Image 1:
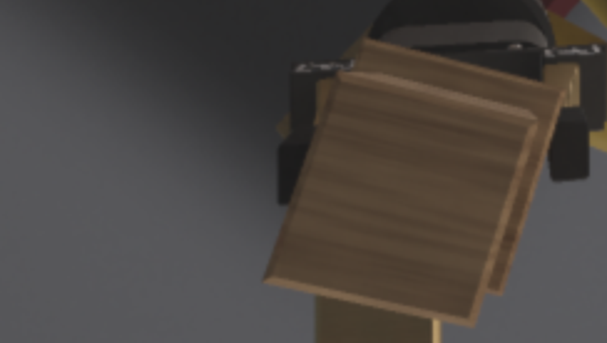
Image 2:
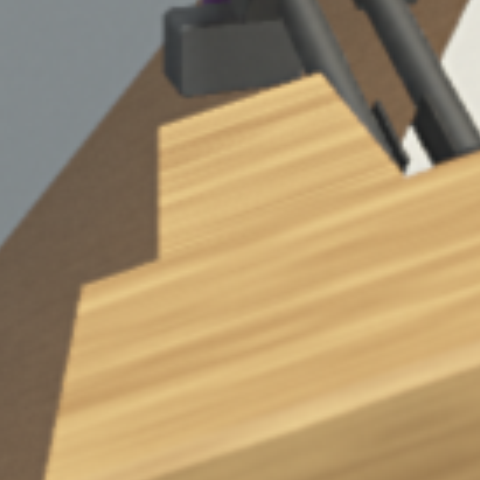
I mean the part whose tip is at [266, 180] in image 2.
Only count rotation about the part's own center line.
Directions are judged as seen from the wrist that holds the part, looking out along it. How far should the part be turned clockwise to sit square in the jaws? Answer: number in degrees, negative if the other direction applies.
18

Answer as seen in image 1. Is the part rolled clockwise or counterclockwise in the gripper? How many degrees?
Clockwise, 18 degrees

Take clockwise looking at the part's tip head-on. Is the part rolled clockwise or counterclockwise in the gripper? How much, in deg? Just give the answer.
Clockwise, 18 degrees

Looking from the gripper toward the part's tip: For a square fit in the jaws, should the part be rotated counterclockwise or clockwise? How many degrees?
Clockwise, 18 degrees
